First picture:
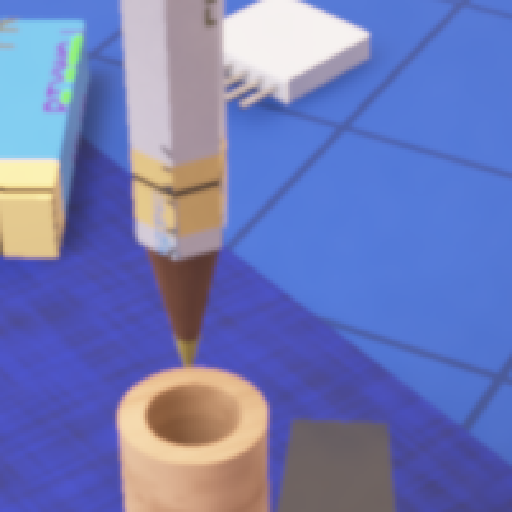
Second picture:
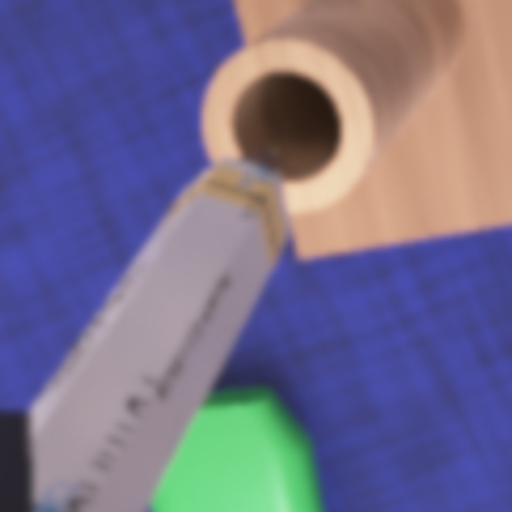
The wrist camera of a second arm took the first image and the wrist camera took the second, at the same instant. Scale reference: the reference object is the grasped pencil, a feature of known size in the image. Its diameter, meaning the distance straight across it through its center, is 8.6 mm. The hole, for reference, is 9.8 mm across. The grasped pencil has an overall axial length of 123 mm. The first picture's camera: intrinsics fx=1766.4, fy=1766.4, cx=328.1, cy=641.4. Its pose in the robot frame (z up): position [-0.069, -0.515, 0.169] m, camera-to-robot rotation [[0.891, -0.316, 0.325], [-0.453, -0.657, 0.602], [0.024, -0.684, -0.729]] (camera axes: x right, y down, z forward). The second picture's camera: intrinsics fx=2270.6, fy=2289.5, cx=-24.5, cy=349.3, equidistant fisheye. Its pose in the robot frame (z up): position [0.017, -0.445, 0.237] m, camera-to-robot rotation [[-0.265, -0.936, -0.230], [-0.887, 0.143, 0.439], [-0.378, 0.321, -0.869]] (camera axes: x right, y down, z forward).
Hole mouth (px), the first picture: x=193, y=414
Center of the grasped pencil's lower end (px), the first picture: x=188, y=365
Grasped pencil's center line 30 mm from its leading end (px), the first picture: x=177, y=100
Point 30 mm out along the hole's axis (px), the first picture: x=182, y=146
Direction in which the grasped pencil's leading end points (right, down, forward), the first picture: [-0.03, 0.61, 0.80]
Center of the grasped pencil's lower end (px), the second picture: x=273, y=151
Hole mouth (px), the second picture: x=287, y=127
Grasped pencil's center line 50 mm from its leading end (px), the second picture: x=143, y=366
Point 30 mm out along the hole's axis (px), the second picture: x=181, y=224
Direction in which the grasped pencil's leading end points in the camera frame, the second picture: [0.28, -0.34, 0.90]
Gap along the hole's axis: 6.7 mm
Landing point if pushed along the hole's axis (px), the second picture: x=294, y=131
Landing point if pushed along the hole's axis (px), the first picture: x=190, y=419

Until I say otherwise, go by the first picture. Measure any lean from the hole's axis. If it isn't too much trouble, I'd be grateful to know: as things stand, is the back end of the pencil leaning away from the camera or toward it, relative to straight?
Toward

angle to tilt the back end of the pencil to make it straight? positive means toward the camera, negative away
-6°

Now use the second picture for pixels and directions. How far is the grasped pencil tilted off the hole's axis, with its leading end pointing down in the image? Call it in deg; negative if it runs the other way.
-1
